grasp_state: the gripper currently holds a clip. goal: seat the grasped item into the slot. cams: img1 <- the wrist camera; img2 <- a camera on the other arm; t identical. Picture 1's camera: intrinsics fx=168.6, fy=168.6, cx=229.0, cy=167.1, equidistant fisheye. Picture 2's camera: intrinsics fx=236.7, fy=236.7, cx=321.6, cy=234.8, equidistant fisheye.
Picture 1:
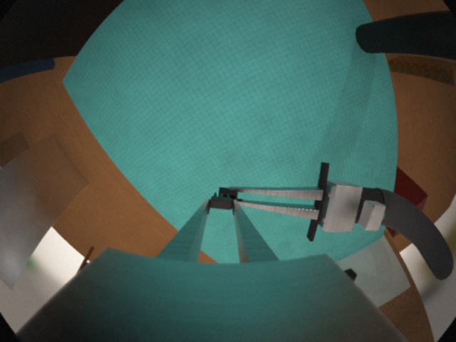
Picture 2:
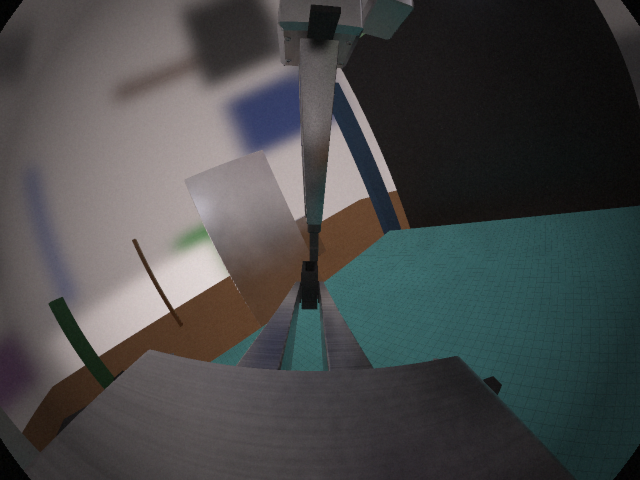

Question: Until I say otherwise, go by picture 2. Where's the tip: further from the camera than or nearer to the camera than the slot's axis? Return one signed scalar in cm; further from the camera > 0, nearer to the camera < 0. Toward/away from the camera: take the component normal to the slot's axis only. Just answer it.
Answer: 0.80

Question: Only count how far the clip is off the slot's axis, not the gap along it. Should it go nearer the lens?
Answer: Yes

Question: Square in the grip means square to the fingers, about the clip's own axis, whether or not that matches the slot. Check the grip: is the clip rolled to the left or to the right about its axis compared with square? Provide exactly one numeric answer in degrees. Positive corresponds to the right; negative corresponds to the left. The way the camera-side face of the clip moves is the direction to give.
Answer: -5

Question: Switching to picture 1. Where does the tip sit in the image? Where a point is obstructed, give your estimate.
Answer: [221, 195]

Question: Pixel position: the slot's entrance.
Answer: [227, 197]

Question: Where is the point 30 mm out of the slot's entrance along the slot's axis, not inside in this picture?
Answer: [228, 205]

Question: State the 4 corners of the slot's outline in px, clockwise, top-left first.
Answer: [220, 194], [235, 195], [235, 200], [219, 199]

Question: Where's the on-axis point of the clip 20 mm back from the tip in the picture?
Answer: [221, 200]

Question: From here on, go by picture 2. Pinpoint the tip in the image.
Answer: [313, 257]

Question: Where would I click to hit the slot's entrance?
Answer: [309, 266]

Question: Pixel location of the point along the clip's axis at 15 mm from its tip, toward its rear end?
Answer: [314, 238]

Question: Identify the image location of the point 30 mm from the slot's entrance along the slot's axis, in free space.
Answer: [310, 225]

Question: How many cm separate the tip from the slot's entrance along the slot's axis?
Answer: 0.42 cm

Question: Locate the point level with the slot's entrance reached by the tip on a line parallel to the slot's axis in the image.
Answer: [313, 262]

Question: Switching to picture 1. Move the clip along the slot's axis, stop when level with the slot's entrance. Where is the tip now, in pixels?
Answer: [221, 194]
